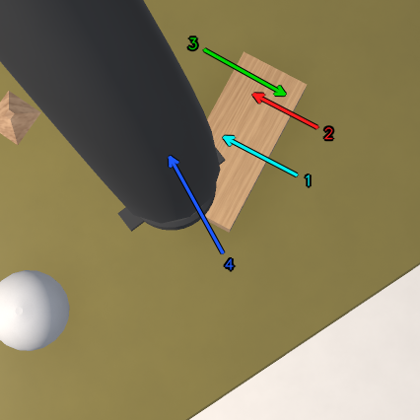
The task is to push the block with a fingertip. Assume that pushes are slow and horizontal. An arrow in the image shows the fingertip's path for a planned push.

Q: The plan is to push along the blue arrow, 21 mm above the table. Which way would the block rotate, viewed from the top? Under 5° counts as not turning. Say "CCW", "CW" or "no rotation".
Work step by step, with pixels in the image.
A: The push goes from (222, 252) to (170, 157).
In the image, it goes mostly up.
The center of mass is at (236, 143).
The push's line passes left of the center of mass.
Pushing up, left of the center of mass, turns it clockwise.
Answer: CW
